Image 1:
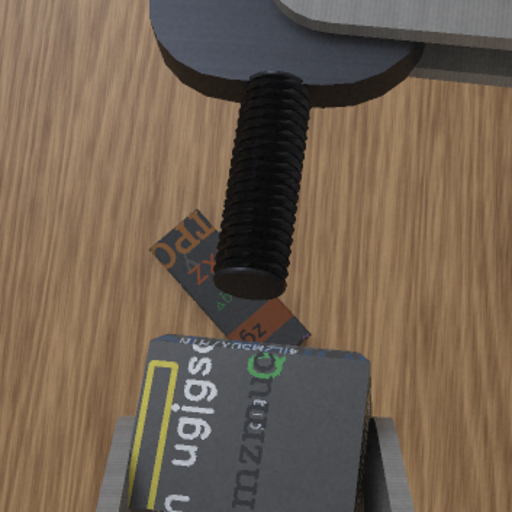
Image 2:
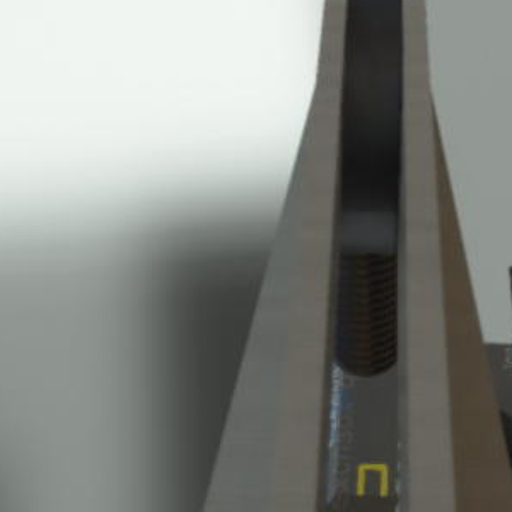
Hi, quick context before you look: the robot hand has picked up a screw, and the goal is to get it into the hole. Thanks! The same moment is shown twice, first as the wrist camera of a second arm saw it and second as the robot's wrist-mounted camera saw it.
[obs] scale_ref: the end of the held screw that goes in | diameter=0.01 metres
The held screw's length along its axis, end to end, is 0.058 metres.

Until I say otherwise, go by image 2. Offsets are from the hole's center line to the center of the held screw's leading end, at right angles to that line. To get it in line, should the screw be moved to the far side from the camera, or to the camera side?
To the camera side, 6 mm.
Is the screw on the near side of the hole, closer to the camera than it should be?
No
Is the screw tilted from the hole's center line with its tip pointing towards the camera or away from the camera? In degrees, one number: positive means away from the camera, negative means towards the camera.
0
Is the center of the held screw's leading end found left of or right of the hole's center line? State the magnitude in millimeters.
left, 17 mm
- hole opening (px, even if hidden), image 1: [301, 391]
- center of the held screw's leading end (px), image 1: [248, 286]
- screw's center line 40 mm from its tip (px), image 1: [286, 31]
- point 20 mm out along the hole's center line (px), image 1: [318, 263]
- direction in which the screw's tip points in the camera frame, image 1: [-0.13, 0.93, -0.34]
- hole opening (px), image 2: [487, 439]
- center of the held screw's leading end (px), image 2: [365, 348]
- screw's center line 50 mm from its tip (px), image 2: [374, 41]
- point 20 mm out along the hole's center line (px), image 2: [497, 334]
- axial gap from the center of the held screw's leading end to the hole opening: 9 mm
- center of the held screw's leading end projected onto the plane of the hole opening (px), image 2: [364, 391]
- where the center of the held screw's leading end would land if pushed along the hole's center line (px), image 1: [239, 348]
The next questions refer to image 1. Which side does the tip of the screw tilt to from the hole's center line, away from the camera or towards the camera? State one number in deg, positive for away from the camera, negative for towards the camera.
0
